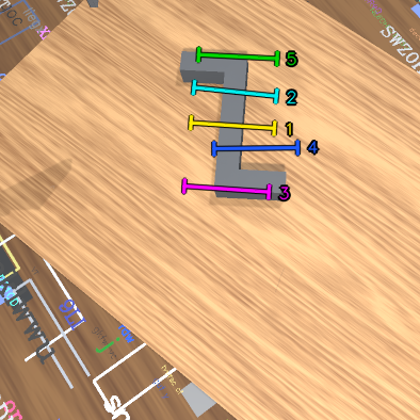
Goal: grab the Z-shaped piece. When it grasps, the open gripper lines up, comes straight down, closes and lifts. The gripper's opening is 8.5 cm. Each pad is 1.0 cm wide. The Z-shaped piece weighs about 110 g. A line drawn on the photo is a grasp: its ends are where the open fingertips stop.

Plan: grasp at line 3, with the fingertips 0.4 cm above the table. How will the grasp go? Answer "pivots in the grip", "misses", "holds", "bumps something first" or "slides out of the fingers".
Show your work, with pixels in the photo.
Open fingertips: (184, 186) and (268, 191)
Way in: a finger hits the Z-shaped piece at (268, 190).
Answer: bumps something first
